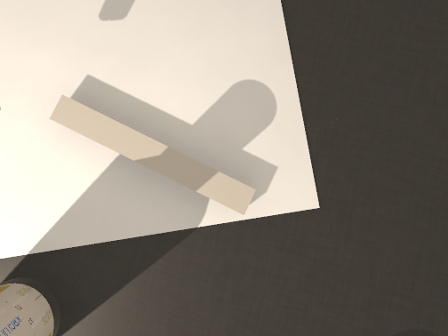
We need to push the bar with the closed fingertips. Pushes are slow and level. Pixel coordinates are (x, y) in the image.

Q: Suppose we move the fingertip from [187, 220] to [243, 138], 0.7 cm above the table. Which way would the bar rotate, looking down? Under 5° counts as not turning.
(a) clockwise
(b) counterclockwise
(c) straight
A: b
